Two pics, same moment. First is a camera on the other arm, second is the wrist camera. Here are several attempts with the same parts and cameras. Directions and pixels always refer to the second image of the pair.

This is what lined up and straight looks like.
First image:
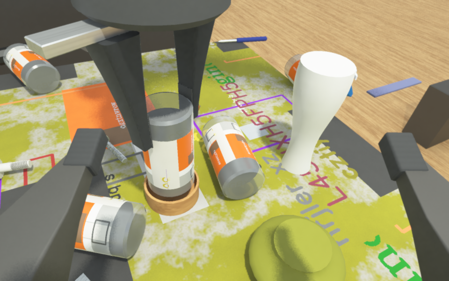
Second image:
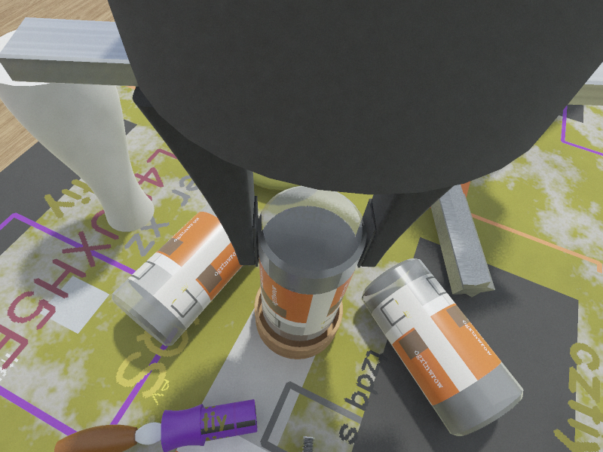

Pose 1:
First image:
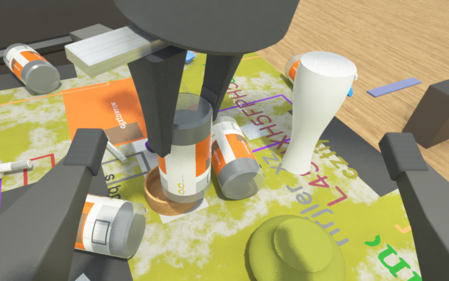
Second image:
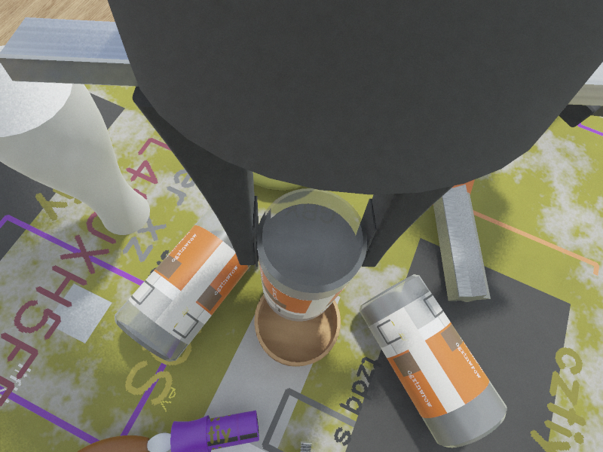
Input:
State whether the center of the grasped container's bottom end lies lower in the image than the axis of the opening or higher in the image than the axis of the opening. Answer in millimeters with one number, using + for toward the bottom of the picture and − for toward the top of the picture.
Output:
-17.6
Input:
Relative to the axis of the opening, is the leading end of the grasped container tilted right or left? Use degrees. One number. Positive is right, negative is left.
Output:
0
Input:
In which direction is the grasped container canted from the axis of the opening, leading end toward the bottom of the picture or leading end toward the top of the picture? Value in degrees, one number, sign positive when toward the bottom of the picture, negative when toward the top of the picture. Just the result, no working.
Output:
0
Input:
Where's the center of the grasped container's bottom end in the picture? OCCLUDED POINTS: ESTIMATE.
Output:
(298, 284)
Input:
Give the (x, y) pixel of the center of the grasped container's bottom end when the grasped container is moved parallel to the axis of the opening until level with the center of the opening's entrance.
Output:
(297, 287)
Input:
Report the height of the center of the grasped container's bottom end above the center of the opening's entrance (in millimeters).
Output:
8.1 mm

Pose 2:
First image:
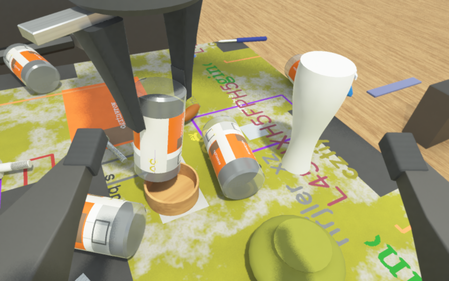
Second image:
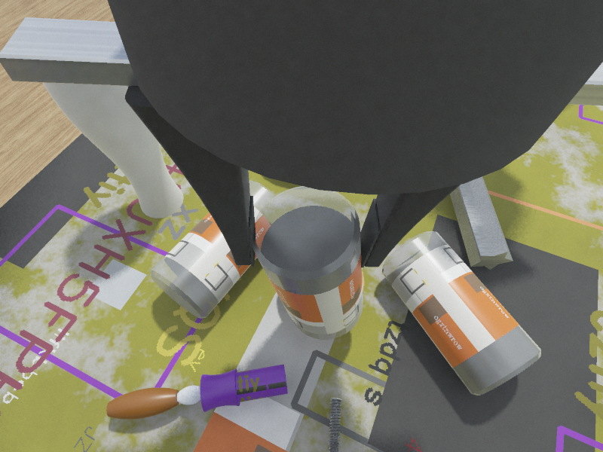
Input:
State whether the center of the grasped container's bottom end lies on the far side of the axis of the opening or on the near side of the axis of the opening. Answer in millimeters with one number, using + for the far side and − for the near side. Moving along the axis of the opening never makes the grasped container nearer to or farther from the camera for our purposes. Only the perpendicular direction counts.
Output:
-16.0
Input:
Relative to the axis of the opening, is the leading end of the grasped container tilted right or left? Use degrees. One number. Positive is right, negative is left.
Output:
9
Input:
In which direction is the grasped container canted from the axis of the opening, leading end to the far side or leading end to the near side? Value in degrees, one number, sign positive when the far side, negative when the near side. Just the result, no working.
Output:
2
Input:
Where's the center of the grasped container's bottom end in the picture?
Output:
(325, 303)
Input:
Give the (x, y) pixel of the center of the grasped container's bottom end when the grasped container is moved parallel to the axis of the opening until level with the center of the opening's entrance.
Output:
(324, 306)
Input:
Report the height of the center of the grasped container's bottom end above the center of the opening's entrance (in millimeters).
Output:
4.9 mm

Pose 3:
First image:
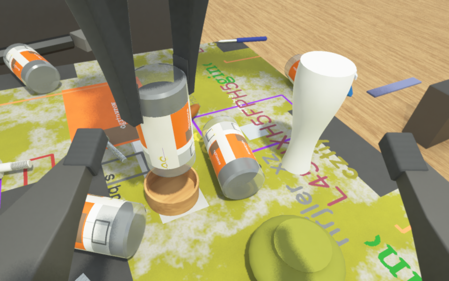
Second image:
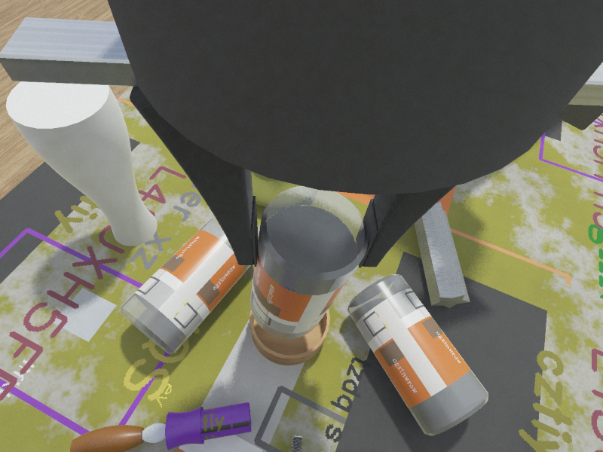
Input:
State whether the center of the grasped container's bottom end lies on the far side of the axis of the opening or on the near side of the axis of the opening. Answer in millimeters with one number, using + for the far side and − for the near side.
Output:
-0.6
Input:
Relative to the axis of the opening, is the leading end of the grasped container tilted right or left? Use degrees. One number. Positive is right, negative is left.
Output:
-5
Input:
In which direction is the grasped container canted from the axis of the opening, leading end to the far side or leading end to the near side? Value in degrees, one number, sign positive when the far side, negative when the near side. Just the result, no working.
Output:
0
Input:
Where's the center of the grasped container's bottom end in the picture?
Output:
(287, 302)
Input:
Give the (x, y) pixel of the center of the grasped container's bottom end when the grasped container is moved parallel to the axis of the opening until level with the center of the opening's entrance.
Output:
(285, 317)
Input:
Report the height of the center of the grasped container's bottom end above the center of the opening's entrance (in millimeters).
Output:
24.3 mm

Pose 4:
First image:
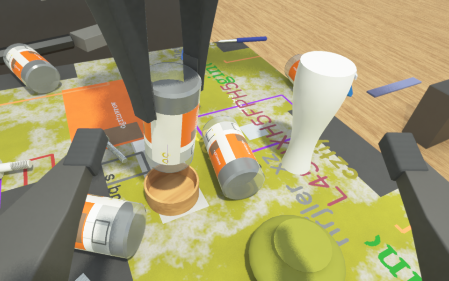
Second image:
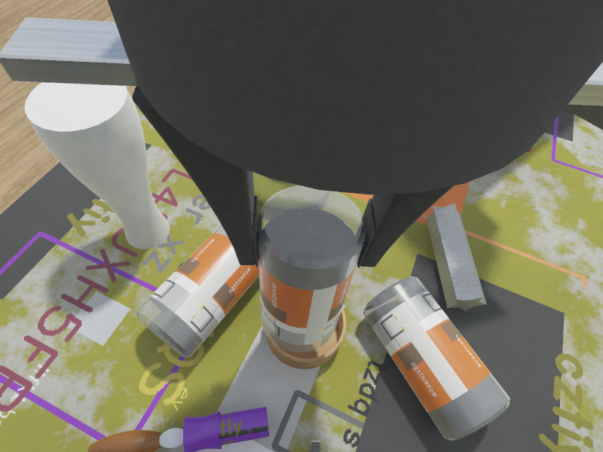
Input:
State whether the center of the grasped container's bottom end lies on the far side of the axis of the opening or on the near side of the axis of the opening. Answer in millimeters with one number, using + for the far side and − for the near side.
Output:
-7.0
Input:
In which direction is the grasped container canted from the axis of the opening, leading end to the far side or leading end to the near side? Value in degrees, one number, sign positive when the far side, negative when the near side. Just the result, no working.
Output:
-7
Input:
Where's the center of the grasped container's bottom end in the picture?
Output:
(298, 316)
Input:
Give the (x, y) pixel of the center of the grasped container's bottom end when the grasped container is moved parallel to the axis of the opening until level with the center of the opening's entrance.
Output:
(296, 329)
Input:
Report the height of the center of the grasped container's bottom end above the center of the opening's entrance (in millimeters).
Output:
23.1 mm

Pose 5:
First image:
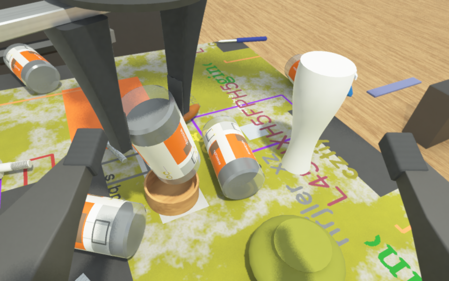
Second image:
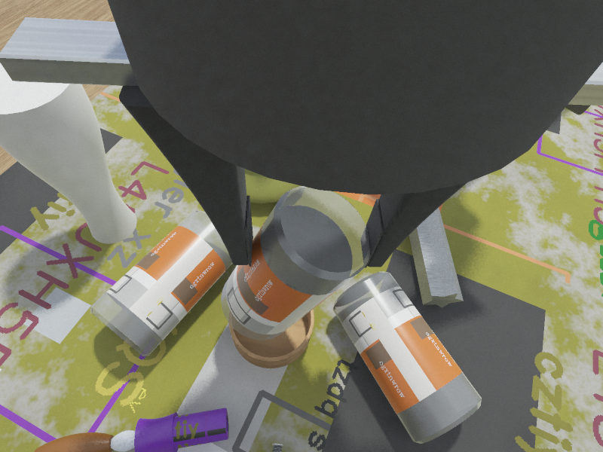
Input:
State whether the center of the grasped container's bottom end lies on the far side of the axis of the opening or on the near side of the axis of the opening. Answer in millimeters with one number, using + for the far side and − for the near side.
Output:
2.2
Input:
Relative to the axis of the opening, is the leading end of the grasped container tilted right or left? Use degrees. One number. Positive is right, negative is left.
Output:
-20
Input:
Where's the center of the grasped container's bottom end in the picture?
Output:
(257, 302)
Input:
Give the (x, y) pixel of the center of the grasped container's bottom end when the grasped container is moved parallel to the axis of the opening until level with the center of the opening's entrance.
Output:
(258, 313)
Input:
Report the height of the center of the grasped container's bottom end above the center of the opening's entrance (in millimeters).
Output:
16.6 mm
